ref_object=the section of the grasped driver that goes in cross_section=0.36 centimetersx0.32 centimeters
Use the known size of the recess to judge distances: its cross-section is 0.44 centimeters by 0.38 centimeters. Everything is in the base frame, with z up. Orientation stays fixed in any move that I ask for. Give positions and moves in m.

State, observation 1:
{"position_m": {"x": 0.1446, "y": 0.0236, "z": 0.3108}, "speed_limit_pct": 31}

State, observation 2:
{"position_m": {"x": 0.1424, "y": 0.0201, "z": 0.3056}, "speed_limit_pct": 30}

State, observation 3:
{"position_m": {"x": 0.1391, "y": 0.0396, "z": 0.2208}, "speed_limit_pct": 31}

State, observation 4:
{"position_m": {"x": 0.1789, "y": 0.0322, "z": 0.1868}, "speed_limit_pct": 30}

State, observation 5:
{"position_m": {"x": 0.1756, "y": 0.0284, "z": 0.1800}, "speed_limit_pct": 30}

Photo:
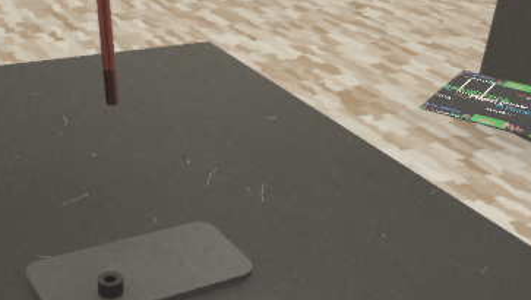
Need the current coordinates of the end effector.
{"x": 0.1756, "y": 0.0284, "z": 0.1800}

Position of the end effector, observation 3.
{"x": 0.1391, "y": 0.0396, "z": 0.2208}

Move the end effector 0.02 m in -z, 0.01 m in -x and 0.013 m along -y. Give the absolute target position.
{"x": 0.1656, "y": 0.0154, "z": 0.1600}

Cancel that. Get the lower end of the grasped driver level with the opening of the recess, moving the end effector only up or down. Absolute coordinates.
{"x": 0.1756, "y": 0.0284, "z": 0.1195}
